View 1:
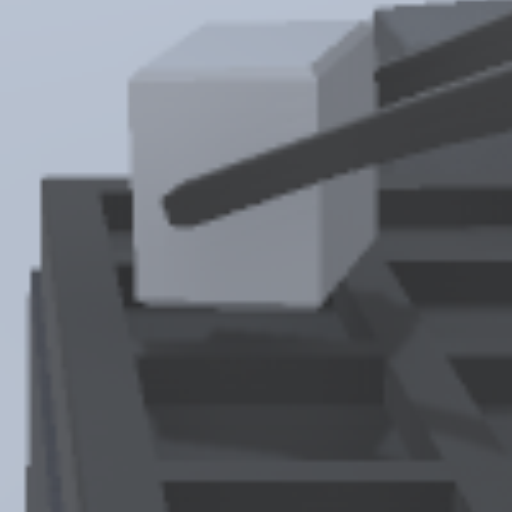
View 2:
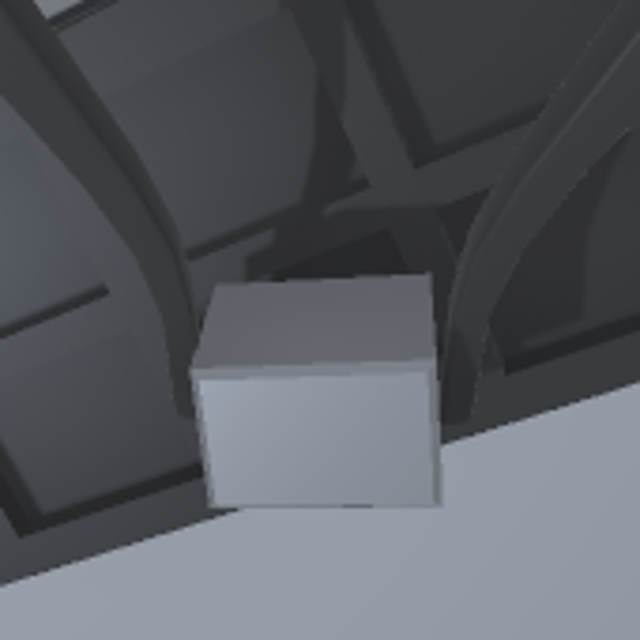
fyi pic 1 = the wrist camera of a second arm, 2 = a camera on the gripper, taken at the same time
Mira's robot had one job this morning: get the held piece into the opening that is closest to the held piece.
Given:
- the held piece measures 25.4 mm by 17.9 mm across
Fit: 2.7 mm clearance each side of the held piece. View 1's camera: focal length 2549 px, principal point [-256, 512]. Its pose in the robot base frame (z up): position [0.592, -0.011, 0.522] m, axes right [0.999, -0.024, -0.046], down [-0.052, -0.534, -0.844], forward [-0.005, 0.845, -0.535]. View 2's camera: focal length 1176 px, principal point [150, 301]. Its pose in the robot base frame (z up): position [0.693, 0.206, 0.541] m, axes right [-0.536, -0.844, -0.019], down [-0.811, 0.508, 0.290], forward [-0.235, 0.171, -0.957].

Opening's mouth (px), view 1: [238, 299]
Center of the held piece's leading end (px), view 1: [260, 276]
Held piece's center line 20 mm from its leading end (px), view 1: [255, 76]
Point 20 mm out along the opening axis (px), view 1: [245, 103]
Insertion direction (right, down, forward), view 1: [0.03, 0.94, 0.33]
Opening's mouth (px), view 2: [311, 352]
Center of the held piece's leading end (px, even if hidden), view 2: [327, 342]
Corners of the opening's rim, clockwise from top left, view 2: [164, 315], [388, 226], [463, 390], [241, 464]
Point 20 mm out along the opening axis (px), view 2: [294, 426]
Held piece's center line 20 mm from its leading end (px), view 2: [318, 427]
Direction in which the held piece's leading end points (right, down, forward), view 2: [0.18, -0.43, 0.89]
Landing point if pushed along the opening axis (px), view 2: [329, 331]
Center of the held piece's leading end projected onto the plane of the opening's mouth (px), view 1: [259, 308]
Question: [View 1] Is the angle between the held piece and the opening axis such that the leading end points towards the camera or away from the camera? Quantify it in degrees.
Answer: Away, 1°
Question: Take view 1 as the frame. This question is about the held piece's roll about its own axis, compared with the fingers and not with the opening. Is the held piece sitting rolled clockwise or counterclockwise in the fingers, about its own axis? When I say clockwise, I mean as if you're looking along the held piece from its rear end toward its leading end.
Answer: Counterclockwise
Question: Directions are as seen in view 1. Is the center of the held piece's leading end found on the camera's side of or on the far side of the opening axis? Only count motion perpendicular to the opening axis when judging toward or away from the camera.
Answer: Camera's side
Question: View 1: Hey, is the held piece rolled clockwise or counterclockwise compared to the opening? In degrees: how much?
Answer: Clockwise, 20°
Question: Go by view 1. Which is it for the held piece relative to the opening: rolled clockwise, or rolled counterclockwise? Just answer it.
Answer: Clockwise
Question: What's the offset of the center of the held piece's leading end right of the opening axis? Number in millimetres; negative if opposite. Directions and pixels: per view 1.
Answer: +2
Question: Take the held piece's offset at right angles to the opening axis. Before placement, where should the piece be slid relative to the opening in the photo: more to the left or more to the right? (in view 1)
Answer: It should be slid more to the left.
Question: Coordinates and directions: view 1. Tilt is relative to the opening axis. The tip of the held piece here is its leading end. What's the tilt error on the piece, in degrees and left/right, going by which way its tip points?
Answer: 4° right
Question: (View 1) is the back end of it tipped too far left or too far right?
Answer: left
